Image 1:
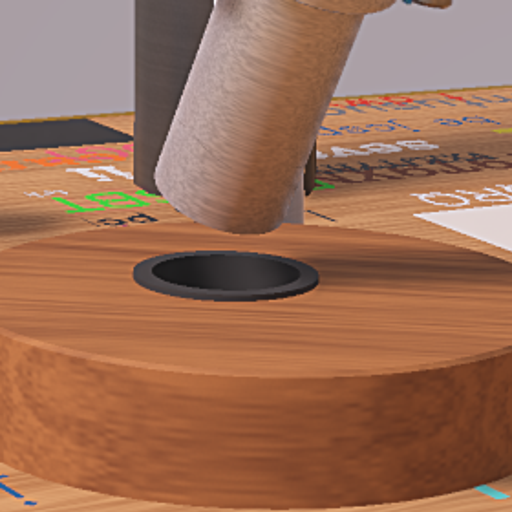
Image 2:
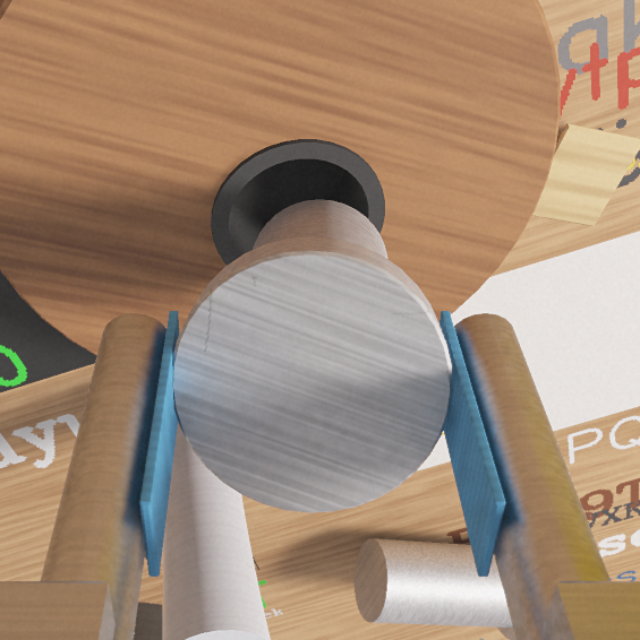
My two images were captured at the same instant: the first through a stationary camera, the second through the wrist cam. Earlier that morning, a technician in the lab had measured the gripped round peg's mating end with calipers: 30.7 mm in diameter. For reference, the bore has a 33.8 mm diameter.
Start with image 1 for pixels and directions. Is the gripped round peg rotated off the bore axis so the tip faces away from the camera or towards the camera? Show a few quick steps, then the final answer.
If it were straight, the gripped round peg would be seen about 78° from end-on
It's seen about 59° from end-on
Its back end leans 78 - 59 = 19° towards the camera, so its tip points away from the camera
=> Away
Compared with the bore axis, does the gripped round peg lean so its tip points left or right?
Left
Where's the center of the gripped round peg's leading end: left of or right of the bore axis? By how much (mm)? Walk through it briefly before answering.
Tip at [220, 194], bore at [226, 272]
Gap along the axis ≈ 18.2 mm
Pushed straight in, it lands at [219, 271]
Its miss has a component of 6.8 px left
Scale that way ≈ 4.43 px/mm
Offset = 6.8 / 4.43 = 1.5 mm
=> Left, 1.5 mm
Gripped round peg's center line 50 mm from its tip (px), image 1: [290, 8]
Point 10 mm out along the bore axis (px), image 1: [227, 229]
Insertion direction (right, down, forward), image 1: [-0.07, 0.94, 0.32]
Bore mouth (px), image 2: [299, 221]
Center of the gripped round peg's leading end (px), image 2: [319, 267]
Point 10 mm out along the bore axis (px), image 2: [306, 245]
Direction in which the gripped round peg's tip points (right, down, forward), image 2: [0.08, -0.30, 0.95]
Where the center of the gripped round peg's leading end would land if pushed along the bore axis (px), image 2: [305, 222]
